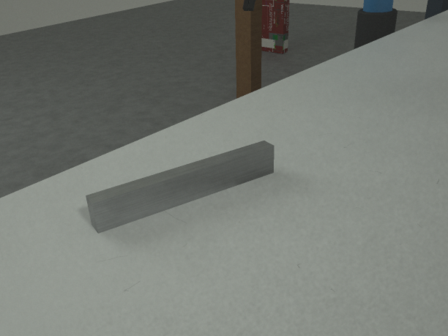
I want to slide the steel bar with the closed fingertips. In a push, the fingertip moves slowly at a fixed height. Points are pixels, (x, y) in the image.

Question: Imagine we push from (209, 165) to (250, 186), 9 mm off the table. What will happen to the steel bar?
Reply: It slides, and turns clockwise by about 25° (seen from above).
